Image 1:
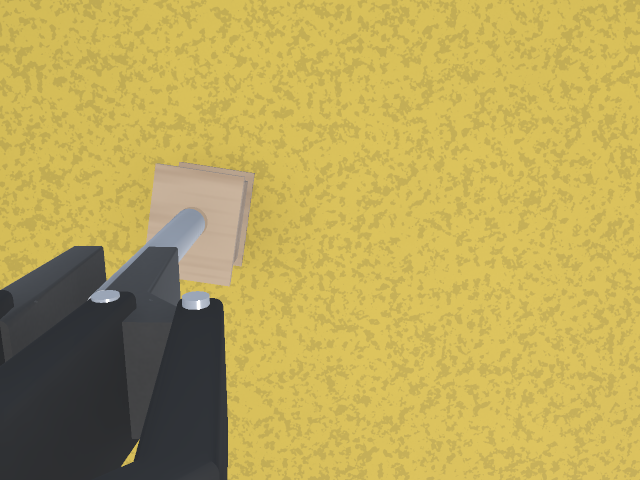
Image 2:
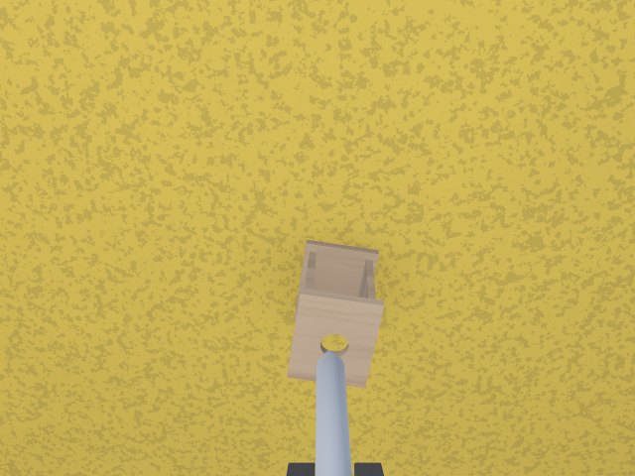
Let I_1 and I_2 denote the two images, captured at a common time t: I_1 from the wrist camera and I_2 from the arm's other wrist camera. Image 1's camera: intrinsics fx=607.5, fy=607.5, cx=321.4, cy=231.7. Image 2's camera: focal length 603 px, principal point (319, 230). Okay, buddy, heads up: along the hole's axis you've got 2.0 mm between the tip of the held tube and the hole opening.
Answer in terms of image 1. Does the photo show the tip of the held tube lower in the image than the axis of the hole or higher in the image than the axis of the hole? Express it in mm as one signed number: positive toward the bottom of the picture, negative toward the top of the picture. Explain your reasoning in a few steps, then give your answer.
Leading end at (195, 216), hole at (192, 222)
Gap along the axis ≈ 2.0 mm
Pushed straight in, it lands at (196, 216)
Its miss has a component of 5.7 px toward the top of the picture
Scale that way ≈ 2.81 px/mm
Offset = 5.7 / 2.81 = 2.0 mm
Answer: -2.0

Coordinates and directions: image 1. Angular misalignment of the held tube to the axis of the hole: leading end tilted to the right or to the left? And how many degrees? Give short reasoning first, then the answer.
Leading end at (195, 216)
30 mm back along its center line: (174, 240)
If it were straight, that would be at (177, 227)
The difference has a component of 3.7 px to the left
At about 3.32 px/mm, that's 3.7 / 3.32 = 1.1 mm
Its back end leans asin(1.1 / 30) = 2° that way, so its leading end points to the right
Answer: right, 2°

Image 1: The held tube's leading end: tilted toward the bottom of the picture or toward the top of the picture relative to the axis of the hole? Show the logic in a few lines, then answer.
Leading end at (195, 216)
30 mm back along its center line: (174, 240)
If it were straight, that would be at (177, 227)
The difference has a component of 13.1 px toward the bottom of the picture
At about 3.28 px/mm, that's 13.1 / 3.28 = 4.0 mm
Its back end leans asin(4.0 / 30) = 8° that way, so its leading end points toward the top of the picture
Answer: up
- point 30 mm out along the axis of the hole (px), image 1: (173, 233)
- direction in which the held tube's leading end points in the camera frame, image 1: [0.02, -0.26, 0.97]
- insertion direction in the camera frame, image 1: [-0.02, -0.13, 0.99]
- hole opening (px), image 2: (334, 345)
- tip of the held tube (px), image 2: (329, 353)
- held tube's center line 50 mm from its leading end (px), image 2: (332, 439)
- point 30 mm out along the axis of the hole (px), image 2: (333, 401)
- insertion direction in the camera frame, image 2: [0.04, -0.45, 0.89]
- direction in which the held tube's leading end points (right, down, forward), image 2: [0.00, -0.33, 0.94]
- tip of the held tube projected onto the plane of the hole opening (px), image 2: (329, 349)
